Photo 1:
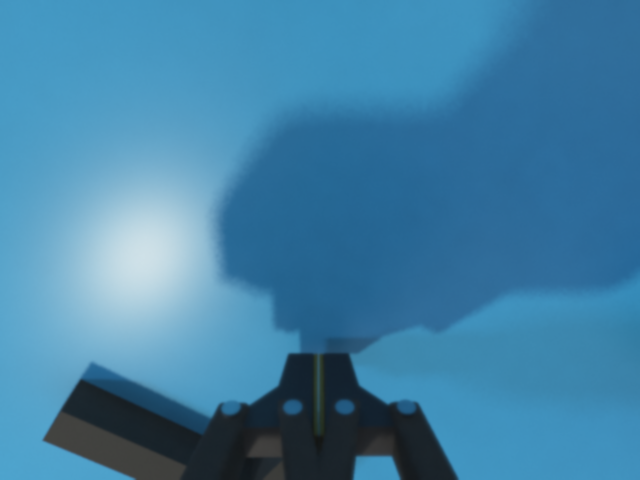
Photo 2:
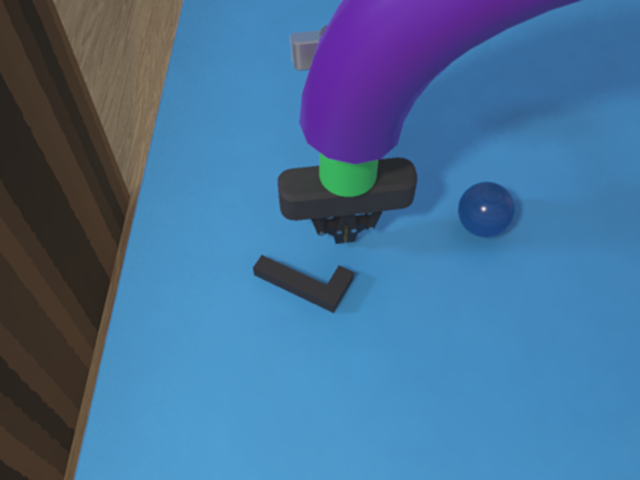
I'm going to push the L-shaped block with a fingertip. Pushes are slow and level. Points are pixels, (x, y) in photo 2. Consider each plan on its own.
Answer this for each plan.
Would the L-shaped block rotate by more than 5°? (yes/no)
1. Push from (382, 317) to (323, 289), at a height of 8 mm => no
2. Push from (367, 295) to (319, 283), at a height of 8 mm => no
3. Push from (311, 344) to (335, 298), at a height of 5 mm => yes
